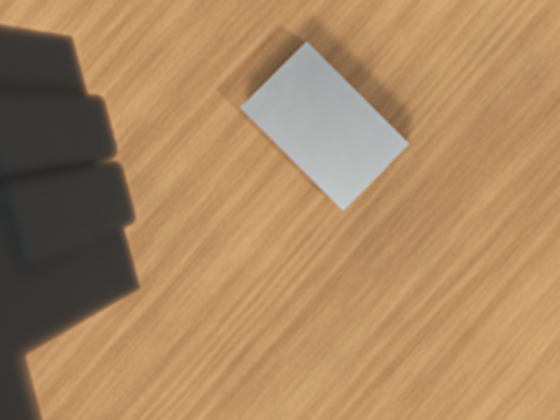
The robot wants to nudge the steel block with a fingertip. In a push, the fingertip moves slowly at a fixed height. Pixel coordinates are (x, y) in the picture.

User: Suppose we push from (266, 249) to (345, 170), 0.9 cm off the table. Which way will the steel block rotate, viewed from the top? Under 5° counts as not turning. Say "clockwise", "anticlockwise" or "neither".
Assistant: anticlockwise
